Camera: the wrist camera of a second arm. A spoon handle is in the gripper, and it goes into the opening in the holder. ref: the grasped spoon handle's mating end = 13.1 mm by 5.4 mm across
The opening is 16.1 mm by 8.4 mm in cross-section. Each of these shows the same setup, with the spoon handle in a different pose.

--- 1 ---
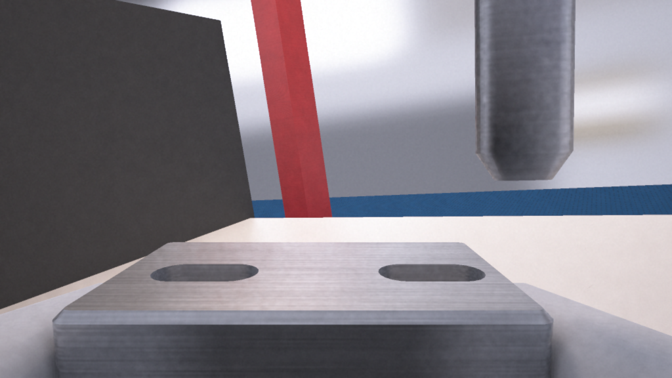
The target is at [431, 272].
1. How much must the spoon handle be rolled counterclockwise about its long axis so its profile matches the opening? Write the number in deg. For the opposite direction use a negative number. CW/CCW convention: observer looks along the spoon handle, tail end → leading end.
11
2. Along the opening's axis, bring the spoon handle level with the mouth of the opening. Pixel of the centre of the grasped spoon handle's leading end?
[517, 275]

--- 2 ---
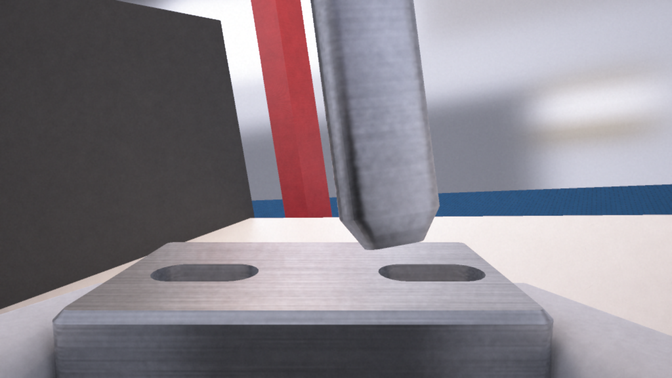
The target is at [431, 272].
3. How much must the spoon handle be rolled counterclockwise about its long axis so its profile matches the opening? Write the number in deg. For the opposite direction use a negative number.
-15
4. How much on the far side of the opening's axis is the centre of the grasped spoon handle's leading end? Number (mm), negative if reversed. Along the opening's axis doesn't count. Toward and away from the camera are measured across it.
-11.9
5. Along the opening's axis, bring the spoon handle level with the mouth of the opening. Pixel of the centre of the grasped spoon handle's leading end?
[393, 298]

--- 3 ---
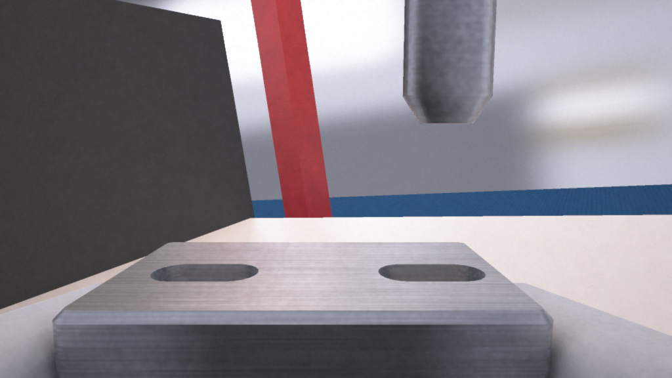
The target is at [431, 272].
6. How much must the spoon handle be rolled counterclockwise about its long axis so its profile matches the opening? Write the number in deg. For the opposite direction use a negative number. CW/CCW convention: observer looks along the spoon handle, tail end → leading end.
2
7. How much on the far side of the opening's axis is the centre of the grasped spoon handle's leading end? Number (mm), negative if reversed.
1.7
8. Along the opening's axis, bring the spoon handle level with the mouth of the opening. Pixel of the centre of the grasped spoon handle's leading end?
[441, 269]

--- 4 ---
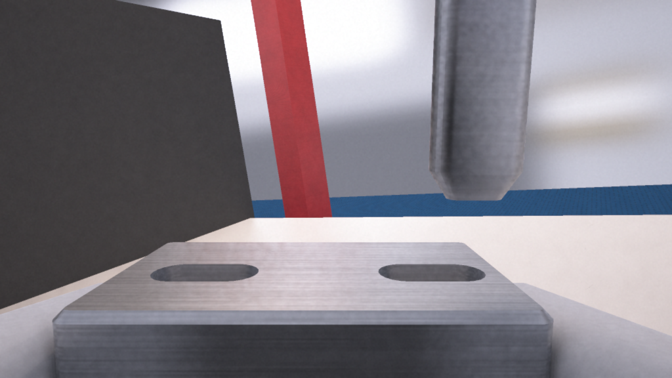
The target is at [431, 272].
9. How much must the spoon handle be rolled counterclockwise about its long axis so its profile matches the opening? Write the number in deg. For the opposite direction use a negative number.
0
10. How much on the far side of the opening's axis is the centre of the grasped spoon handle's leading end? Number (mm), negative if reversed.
-1.1
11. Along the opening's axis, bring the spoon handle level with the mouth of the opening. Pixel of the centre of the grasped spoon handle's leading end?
[470, 277]

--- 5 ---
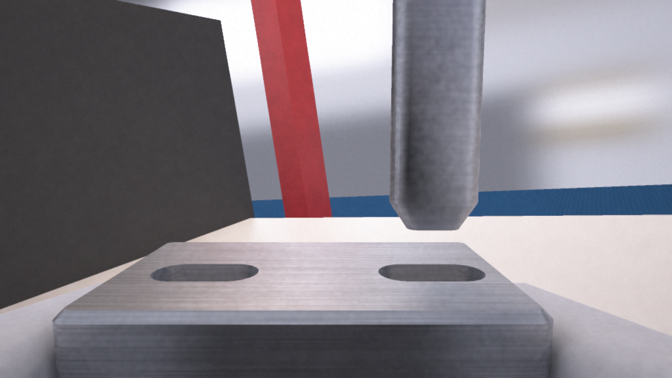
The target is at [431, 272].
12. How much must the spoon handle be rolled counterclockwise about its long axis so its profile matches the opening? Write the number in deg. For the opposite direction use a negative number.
0
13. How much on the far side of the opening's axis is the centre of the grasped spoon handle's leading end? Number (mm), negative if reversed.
0.0
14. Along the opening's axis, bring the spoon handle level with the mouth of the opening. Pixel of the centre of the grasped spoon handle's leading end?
[431, 272]

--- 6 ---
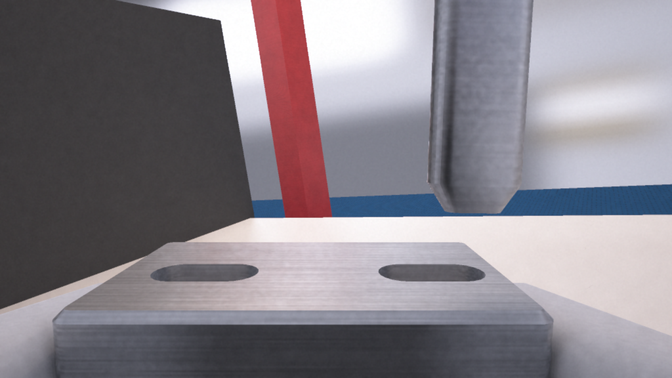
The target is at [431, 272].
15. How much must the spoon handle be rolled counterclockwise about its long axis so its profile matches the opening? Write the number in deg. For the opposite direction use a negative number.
-3
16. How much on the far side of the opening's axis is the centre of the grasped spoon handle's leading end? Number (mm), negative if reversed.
-2.5
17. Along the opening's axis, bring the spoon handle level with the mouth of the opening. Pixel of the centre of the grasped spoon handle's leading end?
[469, 280]
